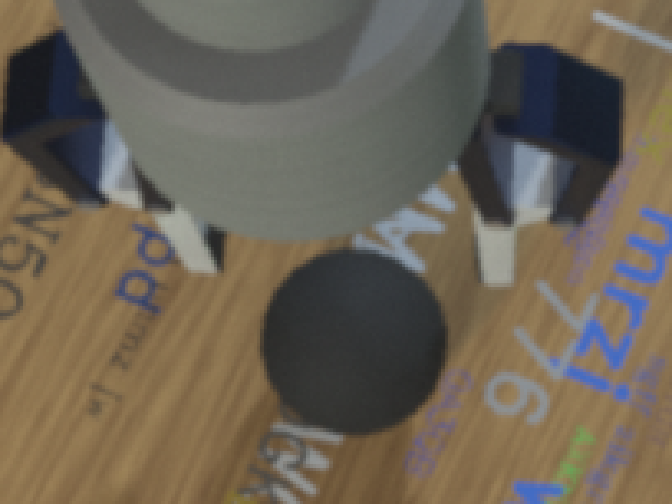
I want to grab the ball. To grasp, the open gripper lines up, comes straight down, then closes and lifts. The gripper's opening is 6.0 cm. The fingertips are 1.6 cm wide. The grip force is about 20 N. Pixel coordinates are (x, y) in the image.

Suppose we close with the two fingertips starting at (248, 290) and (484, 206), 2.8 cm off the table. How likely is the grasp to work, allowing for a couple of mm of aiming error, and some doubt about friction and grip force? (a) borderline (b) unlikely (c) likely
b
